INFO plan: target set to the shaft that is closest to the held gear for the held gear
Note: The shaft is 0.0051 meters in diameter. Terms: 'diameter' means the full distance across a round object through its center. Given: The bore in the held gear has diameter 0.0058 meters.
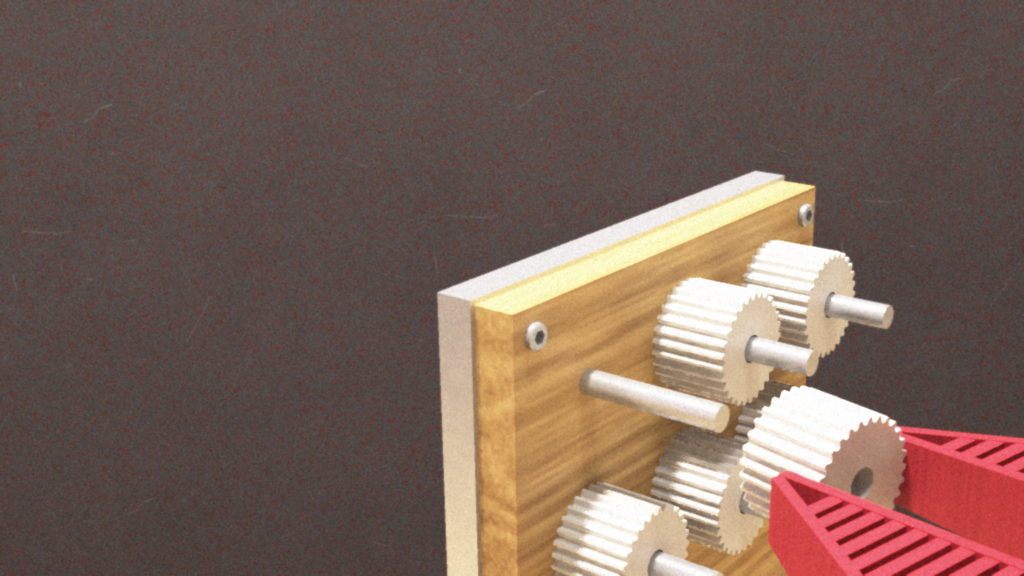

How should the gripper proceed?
Swing the held gear's back end 6 deg up in the image and 11 deg away from the camera, pivoting on its leading end. Shift the held gear 2.5 mm up in the image and 1.1 mm away from the camera. Then slide it straight on.
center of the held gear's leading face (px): (785, 451)
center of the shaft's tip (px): (721, 418)
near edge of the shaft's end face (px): (715, 416)
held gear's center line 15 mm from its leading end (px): (857, 482)
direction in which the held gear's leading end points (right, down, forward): [-0.63, -0.25, 0.74]
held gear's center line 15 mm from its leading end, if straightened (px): (868, 474)
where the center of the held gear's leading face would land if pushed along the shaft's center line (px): (715, 431)
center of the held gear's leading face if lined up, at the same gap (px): (792, 438)
